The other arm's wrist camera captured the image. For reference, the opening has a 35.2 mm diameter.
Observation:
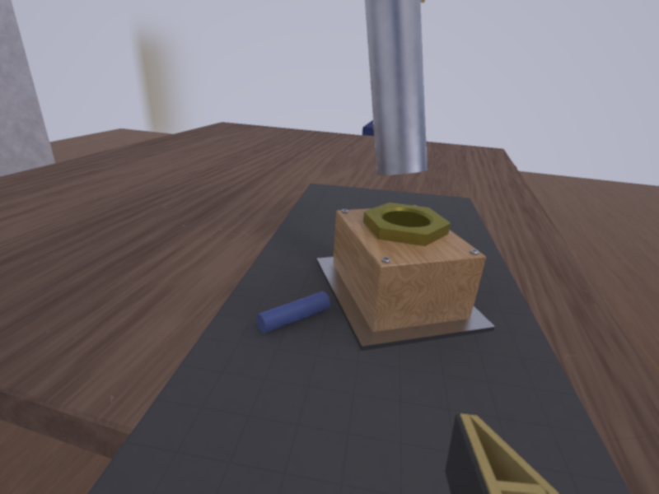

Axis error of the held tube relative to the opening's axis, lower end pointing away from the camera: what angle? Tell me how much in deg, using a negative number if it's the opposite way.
-10
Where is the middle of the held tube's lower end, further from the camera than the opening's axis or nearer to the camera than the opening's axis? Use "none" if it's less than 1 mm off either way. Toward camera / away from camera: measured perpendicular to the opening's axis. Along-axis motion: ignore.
further
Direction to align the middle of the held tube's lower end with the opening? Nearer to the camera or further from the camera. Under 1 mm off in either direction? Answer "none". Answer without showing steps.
nearer
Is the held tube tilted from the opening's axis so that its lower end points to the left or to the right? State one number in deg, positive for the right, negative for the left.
11
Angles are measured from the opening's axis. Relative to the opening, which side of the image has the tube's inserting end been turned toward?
Right
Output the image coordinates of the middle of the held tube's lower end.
(401, 172)
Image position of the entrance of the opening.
(406, 216)
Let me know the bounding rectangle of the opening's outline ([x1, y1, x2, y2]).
[382, 208, 430, 226]
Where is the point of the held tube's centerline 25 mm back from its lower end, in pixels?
(399, 135)
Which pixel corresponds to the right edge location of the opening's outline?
(430, 219)
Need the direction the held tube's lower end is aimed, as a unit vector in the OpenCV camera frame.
[0.10, 0.97, 0.24]
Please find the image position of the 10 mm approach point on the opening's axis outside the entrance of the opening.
(408, 203)
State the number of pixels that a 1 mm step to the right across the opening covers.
1.4
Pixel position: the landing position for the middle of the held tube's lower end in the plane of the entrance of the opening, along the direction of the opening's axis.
(396, 214)
